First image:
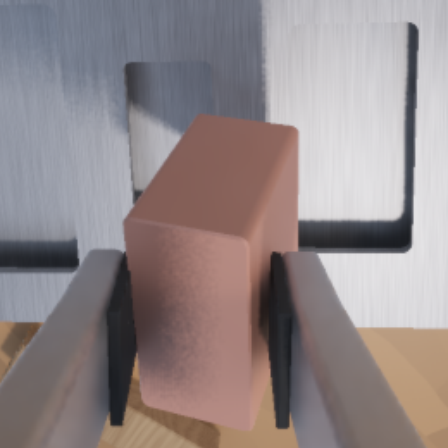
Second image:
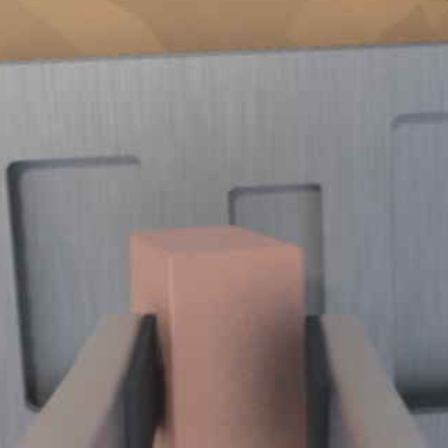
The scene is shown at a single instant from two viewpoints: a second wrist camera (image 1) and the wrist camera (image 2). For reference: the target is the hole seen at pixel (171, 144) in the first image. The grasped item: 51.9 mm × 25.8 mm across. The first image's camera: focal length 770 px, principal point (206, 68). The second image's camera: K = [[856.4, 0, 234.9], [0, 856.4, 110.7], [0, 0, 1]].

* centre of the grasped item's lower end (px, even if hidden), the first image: (248, 208)
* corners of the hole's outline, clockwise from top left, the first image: (122, 62), (210, 60), (217, 222), (134, 222)
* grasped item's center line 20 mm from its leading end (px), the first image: (224, 258)
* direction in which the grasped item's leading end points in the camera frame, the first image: [0.32, -0.42, 0.85]
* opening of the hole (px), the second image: (278, 275)
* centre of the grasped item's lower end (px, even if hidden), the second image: (187, 340)
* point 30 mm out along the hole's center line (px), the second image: (290, 317)
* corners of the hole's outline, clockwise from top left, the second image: (227, 187), (322, 182), (327, 360), (235, 366)
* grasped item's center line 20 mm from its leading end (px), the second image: (210, 360)
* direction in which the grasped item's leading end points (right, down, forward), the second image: [-0.28, 0.04, 0.96]
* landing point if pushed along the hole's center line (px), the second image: (188, 276)
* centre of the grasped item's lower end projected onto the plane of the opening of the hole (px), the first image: (253, 147)
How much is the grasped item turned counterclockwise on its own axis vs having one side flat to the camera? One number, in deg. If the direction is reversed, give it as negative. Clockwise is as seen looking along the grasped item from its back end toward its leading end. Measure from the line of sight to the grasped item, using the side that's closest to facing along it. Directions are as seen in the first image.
21
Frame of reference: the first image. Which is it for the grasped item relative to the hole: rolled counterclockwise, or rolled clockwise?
clockwise
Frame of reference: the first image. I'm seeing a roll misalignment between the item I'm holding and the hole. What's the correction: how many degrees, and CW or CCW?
2° CCW
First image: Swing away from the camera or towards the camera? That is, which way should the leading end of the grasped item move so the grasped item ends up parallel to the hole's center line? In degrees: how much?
14° away
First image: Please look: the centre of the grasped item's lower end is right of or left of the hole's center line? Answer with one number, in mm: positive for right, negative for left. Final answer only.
24.7
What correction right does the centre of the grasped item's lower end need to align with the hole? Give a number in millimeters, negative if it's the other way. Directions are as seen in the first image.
-24.7
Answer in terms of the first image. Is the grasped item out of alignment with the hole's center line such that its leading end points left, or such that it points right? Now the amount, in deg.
11° right
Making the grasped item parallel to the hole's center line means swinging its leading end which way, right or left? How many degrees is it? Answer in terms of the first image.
11° left
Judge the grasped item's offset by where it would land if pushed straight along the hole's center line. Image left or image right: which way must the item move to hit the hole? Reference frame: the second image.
Image right
